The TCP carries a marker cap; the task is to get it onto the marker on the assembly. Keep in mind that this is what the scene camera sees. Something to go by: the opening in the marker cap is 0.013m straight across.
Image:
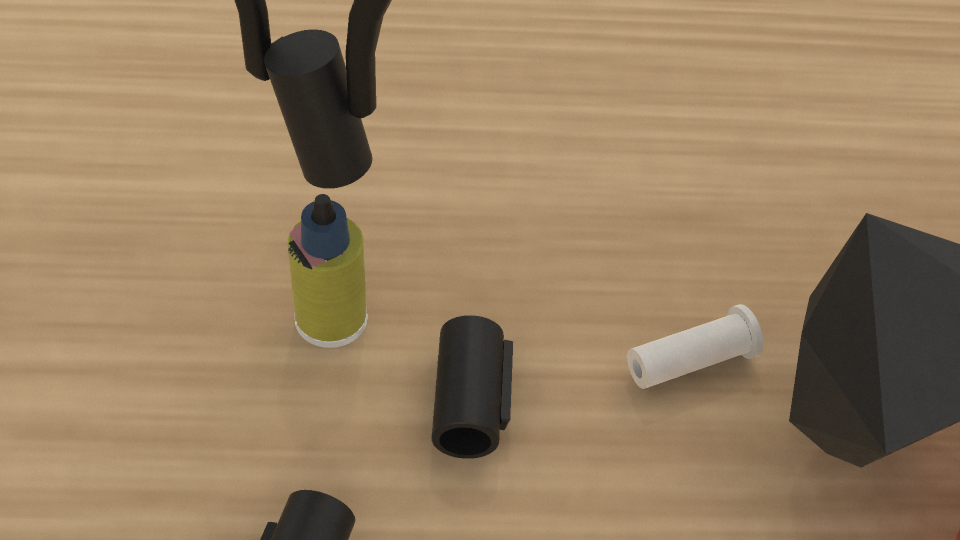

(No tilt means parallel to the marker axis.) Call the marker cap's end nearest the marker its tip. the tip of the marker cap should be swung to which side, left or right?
left
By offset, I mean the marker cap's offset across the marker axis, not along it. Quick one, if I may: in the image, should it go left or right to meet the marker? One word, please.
left
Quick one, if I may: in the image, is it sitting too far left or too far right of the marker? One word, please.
right
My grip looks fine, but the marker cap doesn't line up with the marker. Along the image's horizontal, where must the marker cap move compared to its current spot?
To the left of it.
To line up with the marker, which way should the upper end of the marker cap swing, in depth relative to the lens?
Toward the lens
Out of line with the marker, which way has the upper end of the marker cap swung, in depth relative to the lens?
Away from the lens
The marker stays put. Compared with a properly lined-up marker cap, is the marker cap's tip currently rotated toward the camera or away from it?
The tip is rotated 7° toward the camera.
